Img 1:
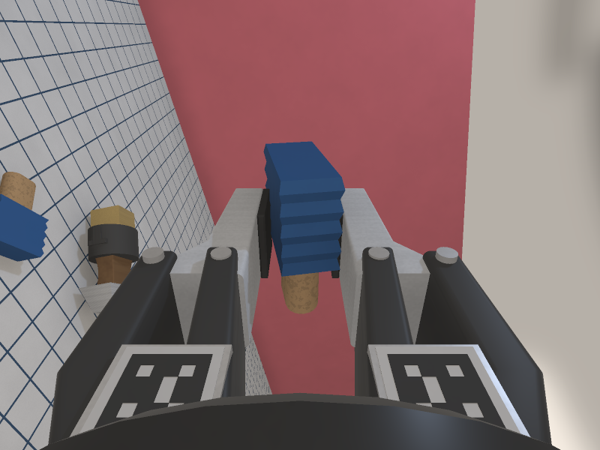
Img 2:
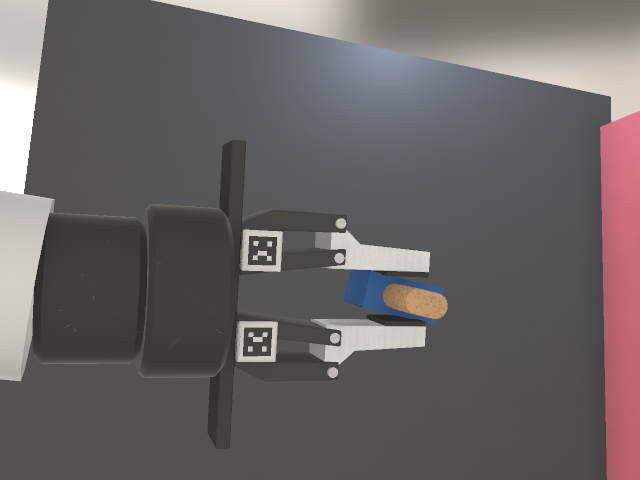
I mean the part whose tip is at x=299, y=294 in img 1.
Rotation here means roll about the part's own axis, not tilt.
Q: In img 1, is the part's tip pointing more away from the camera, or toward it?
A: away
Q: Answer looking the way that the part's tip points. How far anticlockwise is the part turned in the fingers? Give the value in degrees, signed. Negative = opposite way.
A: 11
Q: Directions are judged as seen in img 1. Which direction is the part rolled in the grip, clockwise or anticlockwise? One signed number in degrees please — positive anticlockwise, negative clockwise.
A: 11
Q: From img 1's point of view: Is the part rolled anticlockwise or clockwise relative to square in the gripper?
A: anticlockwise
